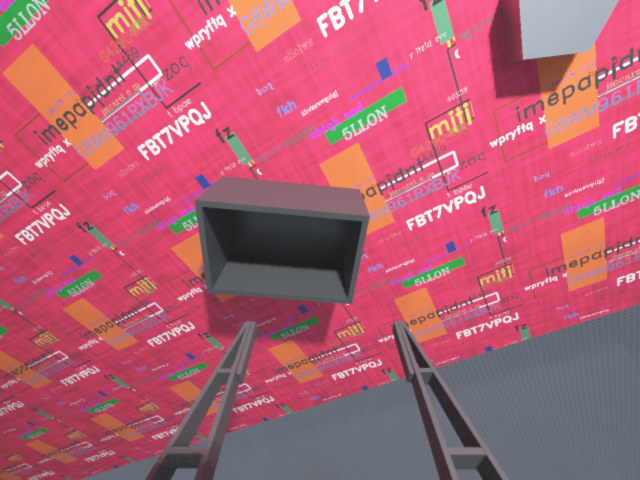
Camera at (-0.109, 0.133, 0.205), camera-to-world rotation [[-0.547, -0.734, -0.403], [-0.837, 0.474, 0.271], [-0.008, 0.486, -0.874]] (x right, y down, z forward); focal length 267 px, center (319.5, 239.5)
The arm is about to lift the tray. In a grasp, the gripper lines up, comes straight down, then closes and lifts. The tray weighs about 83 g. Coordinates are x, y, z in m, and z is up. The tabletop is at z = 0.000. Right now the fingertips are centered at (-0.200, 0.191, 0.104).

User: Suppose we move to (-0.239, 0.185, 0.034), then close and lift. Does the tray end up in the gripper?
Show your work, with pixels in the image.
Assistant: Open fingertips: (311, 285) and (400, 285)
Their height above the table: 0.034 m
Way in: a finger hits the tray at (309, 300).
Answer: No

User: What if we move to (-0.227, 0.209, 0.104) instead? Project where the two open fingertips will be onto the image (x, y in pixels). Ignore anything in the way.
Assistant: (263, 365) and (385, 364)

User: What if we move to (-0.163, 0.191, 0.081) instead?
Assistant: (222, 253) and (353, 252)
